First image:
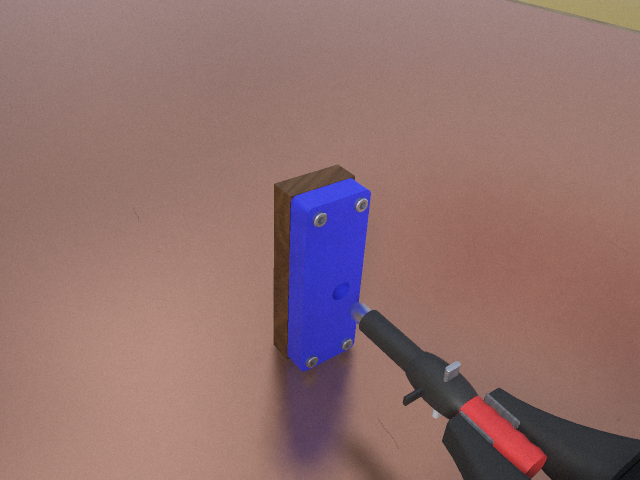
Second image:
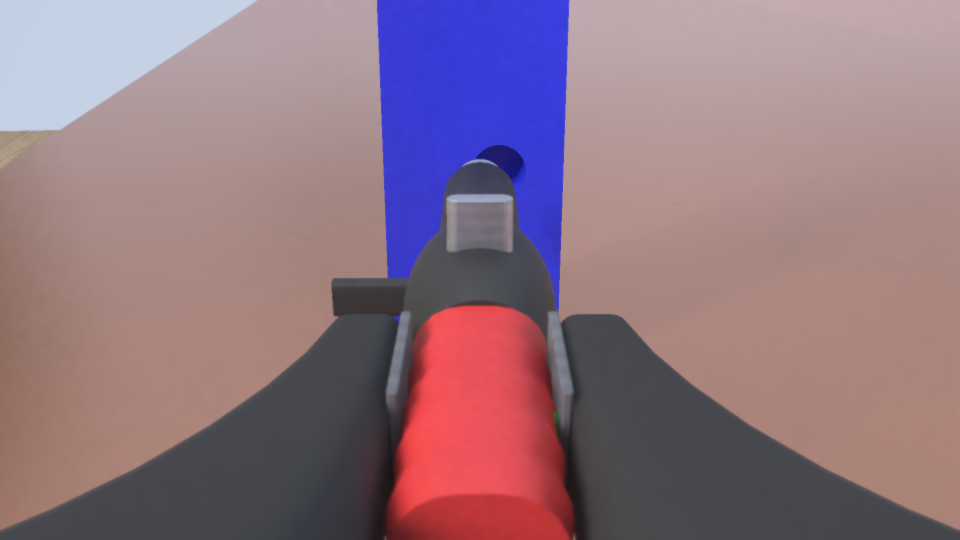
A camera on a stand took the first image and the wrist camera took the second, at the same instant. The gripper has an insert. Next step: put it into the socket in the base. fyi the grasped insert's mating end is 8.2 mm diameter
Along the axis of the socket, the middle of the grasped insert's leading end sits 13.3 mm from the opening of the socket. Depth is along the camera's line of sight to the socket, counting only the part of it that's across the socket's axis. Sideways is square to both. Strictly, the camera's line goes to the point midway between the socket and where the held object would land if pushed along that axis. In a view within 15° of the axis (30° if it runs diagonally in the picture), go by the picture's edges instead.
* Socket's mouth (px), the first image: (341, 291)
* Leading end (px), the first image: (354, 307)
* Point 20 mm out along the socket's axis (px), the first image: (370, 317)
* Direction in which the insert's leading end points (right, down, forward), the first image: [-0.59, -0.49, 0.64]
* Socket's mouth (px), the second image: (499, 171)
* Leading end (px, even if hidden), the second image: (479, 179)
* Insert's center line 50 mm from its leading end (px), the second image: (479, 303)
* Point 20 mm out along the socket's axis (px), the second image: (501, 204)
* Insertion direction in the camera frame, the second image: [0.00, -0.36, 0.93]
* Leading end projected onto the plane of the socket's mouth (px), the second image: (479, 159)
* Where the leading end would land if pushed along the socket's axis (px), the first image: (335, 290)
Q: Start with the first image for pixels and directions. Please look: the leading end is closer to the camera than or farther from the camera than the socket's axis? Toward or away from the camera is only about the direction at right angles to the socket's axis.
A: Closer
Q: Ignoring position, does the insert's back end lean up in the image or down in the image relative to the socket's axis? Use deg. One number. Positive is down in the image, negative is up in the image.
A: 0
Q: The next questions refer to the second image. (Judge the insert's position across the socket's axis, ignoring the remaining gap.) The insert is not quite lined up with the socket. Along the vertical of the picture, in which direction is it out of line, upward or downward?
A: Upward
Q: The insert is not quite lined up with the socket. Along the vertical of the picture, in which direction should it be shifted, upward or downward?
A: Downward
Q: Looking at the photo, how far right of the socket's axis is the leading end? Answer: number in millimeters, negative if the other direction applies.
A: -3
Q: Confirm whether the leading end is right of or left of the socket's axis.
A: Left
